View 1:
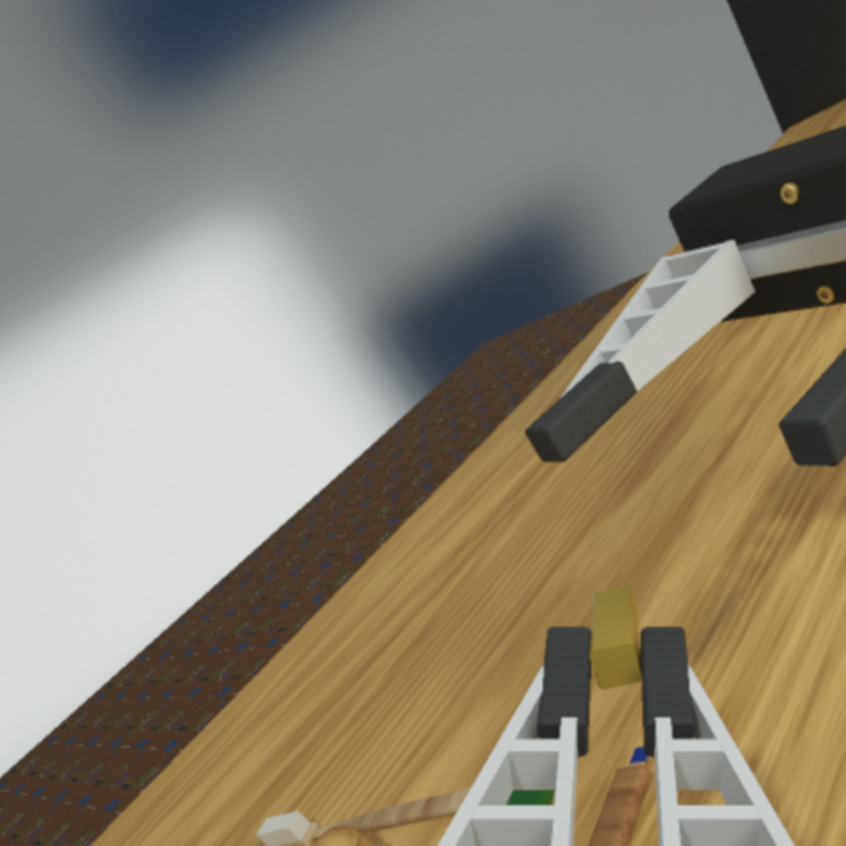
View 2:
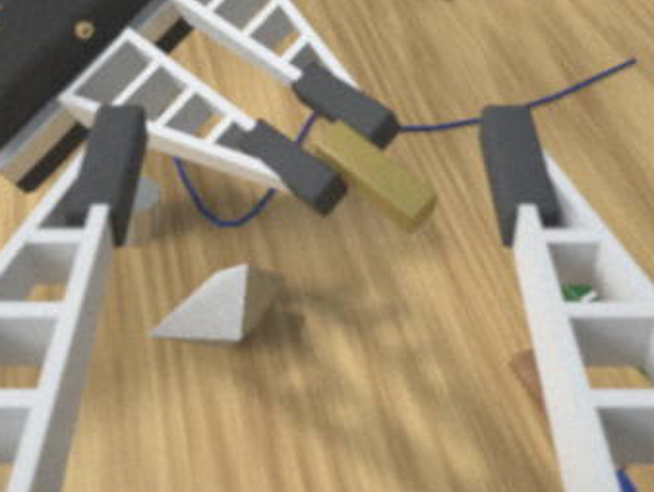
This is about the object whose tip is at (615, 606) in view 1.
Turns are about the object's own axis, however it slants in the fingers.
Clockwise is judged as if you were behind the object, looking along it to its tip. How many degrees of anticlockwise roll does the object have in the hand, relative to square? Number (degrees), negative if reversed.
13
